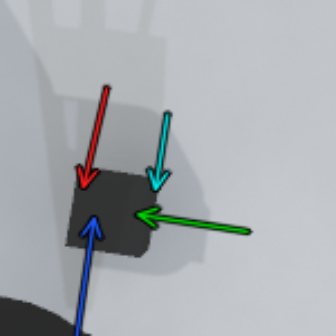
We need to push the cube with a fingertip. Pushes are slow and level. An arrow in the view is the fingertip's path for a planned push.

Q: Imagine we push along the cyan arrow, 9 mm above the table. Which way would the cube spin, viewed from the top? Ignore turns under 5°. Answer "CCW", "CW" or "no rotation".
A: CW
